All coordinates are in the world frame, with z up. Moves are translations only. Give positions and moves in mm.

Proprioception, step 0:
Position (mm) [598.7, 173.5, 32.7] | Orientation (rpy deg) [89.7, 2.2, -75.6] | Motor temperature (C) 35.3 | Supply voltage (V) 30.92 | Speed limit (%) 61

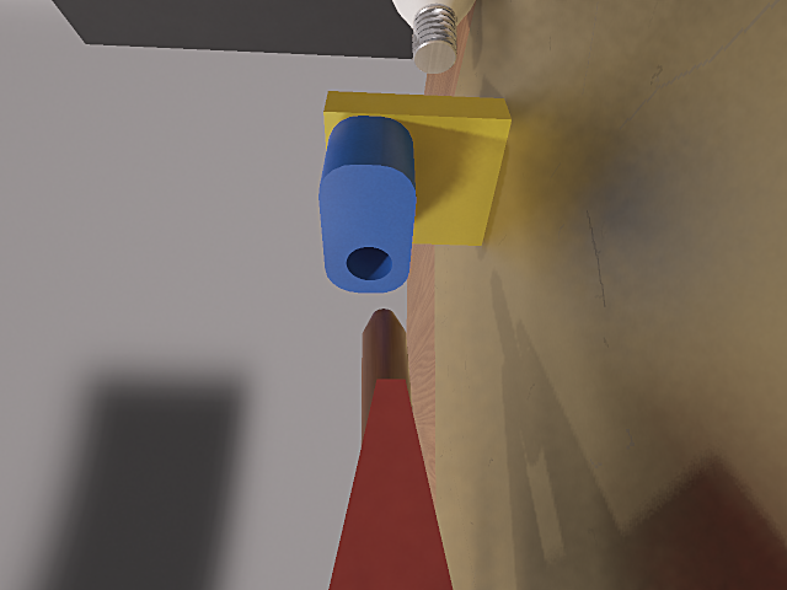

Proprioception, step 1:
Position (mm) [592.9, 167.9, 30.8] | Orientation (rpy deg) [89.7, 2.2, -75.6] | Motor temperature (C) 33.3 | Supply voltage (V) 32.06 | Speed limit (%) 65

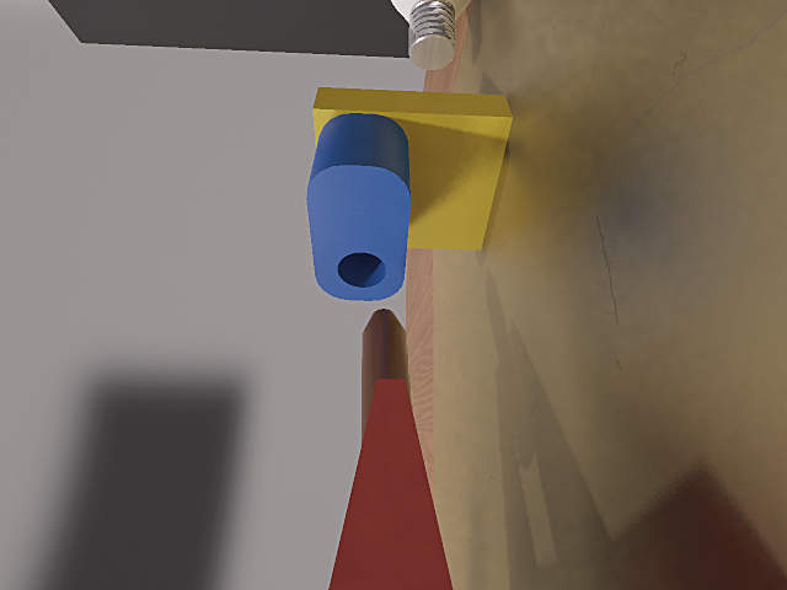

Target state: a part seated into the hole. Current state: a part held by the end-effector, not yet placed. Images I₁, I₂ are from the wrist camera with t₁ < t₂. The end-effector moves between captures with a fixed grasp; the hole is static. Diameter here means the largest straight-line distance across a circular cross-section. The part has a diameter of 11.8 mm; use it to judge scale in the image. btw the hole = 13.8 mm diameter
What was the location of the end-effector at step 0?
[598.7, 173.5, 32.7]
